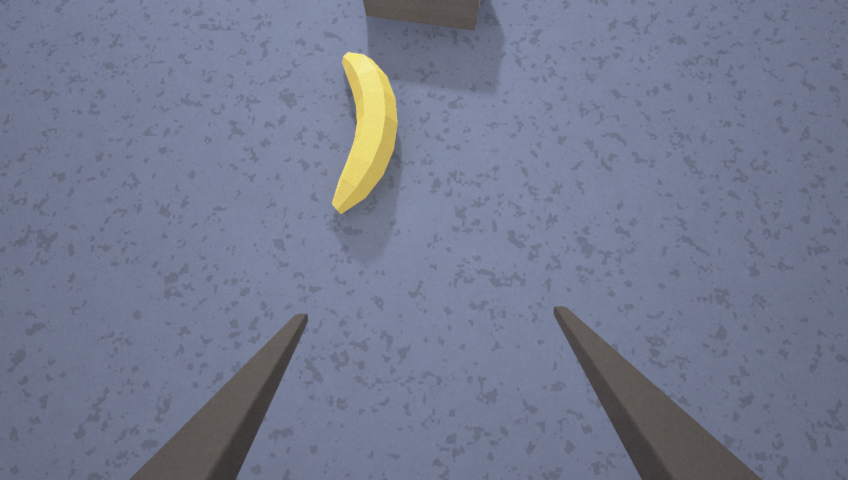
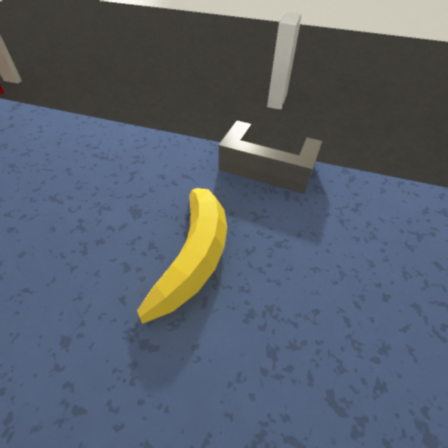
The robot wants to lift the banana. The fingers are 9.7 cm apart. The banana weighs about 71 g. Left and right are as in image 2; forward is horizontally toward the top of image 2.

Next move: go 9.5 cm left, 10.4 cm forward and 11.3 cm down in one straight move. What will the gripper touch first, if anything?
Nothing
